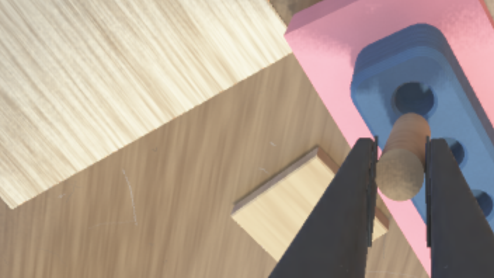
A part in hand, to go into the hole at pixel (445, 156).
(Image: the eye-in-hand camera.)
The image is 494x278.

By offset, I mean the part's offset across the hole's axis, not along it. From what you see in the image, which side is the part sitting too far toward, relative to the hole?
The left
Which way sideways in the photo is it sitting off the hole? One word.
left
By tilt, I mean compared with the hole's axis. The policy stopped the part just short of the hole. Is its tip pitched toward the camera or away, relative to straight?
Its tip is pitched away from the camera.
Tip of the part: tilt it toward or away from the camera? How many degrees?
Toward, 22°
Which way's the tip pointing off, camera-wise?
Away from the camera.
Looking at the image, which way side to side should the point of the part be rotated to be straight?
Left
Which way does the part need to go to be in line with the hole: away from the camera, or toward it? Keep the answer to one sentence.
It needs to go away from the camera.
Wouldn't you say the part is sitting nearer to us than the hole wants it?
Yes
